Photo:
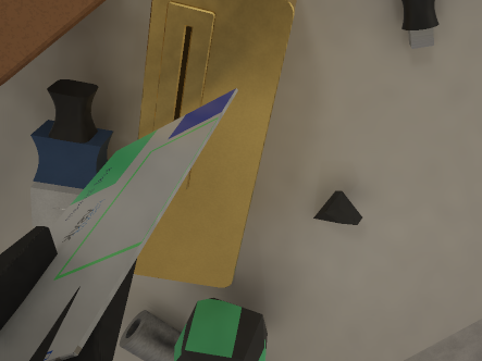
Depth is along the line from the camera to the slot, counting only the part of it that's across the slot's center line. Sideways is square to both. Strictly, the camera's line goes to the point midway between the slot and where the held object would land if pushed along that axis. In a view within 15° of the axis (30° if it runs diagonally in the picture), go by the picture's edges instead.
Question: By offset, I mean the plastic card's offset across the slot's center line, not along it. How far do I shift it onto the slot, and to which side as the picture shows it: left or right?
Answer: 1.7 mm to the left

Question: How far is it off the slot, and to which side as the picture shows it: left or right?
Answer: 1.7 mm to the right

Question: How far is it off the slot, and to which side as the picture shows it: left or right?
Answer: 1.7 mm to the right

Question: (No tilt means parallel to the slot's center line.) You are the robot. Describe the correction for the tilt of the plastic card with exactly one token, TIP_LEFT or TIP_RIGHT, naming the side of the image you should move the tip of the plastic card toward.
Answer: TIP_LEFT

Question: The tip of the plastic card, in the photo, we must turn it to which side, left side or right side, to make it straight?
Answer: left

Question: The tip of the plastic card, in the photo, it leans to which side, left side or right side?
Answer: right

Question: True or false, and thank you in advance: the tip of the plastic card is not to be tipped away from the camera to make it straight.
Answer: False

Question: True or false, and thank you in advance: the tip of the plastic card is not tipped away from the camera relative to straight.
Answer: True

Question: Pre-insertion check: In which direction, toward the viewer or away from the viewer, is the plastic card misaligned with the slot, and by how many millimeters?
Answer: Away from the viewer, 3.3 mm

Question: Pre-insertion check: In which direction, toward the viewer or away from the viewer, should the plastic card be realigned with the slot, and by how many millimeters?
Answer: Toward the viewer, 3.3 mm

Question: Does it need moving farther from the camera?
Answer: No.

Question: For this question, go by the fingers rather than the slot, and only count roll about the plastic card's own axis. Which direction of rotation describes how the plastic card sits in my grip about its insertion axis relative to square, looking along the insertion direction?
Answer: Counterclockwise

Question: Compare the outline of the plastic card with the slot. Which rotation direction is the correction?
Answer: Counterclockwise
